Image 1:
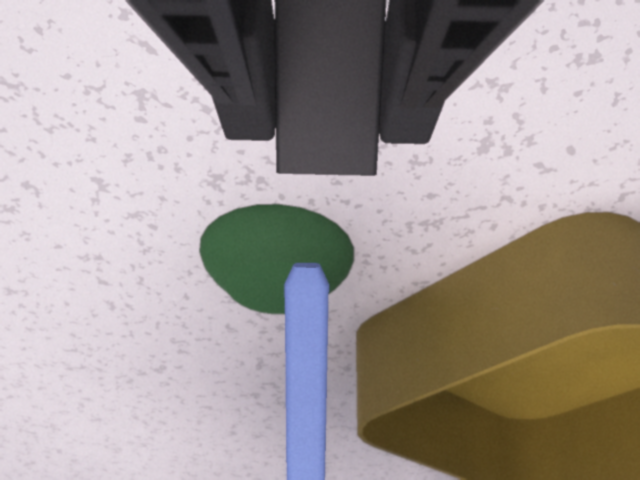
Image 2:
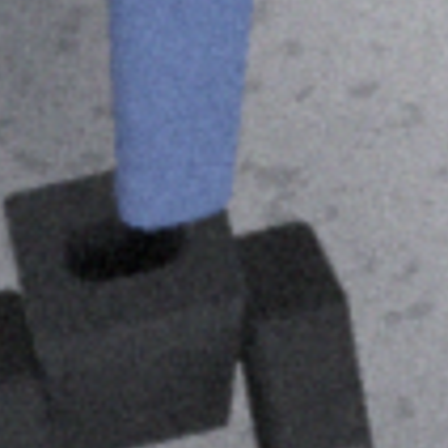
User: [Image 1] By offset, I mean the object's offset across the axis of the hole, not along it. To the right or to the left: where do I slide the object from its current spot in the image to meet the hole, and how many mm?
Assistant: To the right, 3.4 mm
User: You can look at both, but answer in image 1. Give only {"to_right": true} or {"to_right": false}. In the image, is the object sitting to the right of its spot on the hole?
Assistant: {"to_right": false}
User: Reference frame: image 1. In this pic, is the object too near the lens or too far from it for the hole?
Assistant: Too near
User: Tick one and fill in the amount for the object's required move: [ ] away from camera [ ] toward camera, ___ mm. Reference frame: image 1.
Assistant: Away from camera, 3.2 mm
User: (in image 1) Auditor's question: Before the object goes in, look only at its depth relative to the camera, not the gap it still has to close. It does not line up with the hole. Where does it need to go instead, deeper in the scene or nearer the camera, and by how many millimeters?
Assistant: Deeper in the scene, 3.2 mm
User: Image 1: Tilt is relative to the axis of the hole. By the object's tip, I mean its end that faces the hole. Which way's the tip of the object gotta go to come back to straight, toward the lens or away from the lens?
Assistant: Toward
